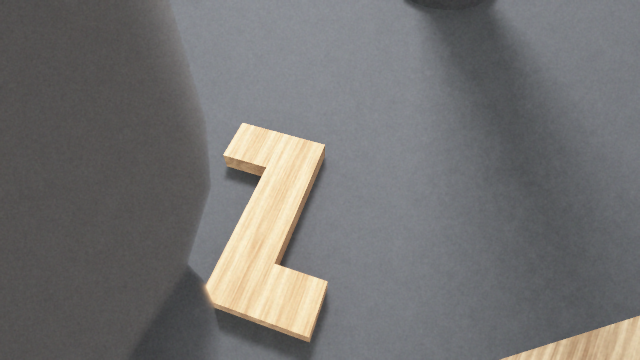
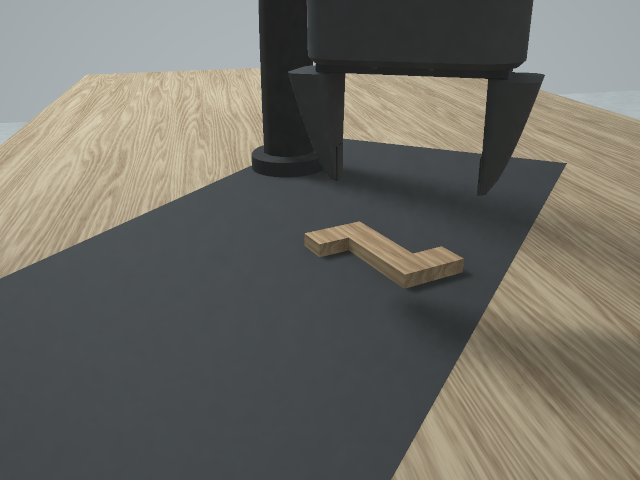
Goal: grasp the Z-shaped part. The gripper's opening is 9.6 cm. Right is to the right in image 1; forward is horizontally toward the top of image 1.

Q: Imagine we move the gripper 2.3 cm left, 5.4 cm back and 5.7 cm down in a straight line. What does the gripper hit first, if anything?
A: Nothing
